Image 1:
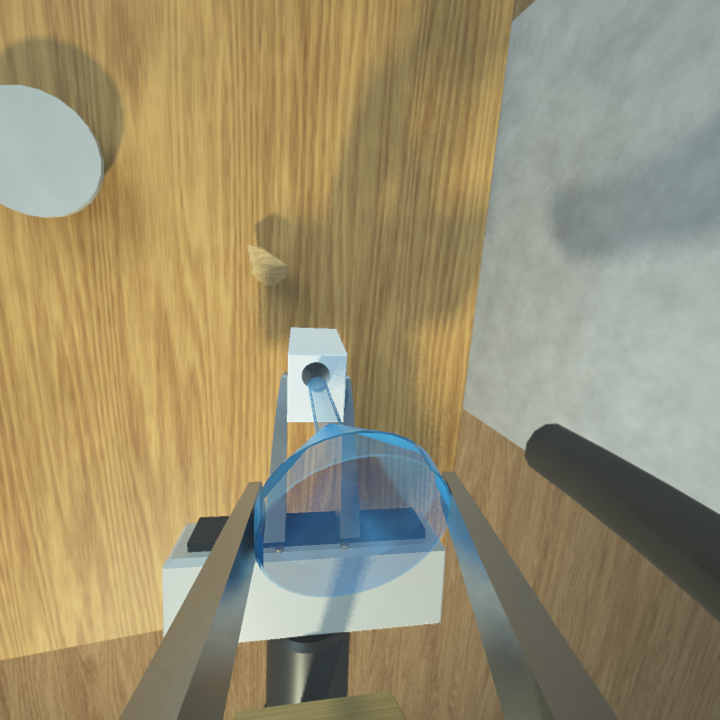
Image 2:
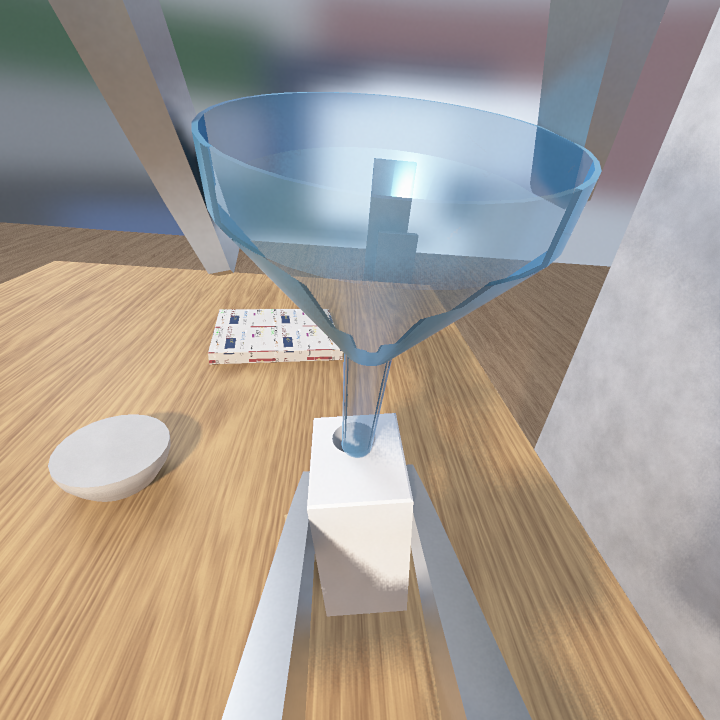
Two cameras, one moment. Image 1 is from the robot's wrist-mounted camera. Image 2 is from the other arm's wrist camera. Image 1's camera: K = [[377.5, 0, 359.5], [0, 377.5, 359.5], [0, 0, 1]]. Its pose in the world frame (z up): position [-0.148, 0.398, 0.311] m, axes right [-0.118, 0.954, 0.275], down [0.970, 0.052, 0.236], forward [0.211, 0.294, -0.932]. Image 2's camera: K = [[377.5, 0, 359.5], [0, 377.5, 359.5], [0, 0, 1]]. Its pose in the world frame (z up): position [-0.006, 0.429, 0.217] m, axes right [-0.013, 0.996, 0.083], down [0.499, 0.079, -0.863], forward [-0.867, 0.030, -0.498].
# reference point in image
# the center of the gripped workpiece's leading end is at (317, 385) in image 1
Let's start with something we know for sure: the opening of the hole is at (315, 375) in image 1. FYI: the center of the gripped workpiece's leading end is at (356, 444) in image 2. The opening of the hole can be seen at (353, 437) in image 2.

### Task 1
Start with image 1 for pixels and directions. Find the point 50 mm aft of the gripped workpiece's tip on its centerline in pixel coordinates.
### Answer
(336, 453)
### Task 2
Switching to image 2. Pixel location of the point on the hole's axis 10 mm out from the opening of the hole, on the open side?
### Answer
(352, 413)
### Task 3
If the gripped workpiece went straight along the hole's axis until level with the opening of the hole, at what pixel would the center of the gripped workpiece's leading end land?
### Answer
(357, 447)
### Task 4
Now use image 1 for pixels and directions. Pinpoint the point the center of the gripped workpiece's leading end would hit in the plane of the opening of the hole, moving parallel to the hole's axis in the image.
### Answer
(317, 384)
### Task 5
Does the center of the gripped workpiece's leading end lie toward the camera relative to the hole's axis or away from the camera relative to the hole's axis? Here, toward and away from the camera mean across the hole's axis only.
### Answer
away
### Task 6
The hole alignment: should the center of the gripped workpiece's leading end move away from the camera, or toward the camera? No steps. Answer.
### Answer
toward
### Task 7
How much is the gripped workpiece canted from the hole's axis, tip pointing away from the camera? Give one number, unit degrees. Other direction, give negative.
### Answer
-11
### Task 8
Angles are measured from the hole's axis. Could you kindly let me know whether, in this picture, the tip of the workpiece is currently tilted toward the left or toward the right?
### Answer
The tip is tilted toward the left.
